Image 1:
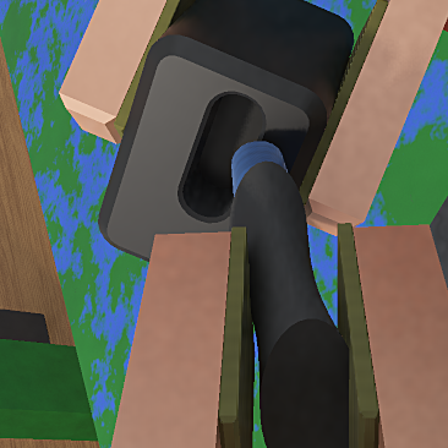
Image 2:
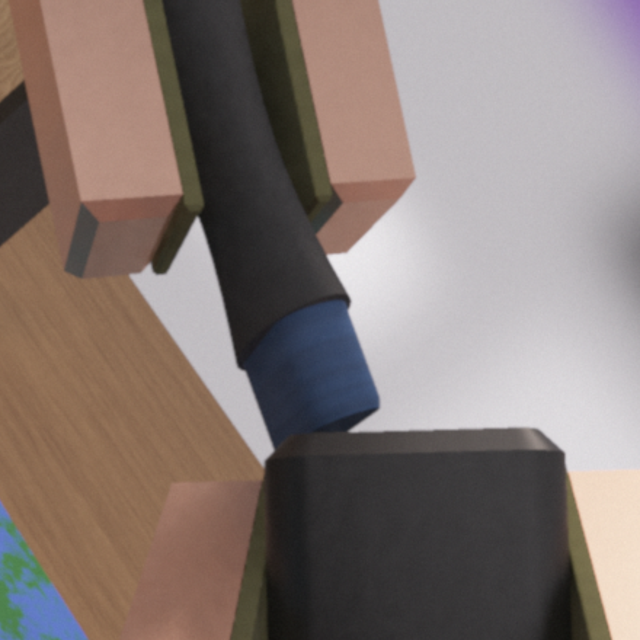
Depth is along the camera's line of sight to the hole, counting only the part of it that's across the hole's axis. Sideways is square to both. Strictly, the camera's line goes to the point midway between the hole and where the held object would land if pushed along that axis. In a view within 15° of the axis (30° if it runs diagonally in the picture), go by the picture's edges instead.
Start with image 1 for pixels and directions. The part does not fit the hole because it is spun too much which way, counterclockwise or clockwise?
counterclockwise
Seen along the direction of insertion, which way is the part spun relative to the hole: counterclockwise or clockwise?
It's spun counterclockwise.
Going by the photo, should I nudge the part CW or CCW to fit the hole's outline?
Nudge it 23° CW.
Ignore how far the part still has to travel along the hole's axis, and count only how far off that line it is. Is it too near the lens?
No
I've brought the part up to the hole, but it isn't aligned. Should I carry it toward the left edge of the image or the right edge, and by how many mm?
The left edge, 7.5 mm
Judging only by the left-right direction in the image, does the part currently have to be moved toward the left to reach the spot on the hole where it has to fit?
Yes
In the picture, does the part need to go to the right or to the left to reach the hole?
It needs to go to the left.
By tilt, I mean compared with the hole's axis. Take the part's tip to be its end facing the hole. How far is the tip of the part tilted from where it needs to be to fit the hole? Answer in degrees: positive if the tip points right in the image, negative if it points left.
-18°
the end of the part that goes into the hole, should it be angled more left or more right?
right
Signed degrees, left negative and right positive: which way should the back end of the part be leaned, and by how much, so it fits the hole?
-18°
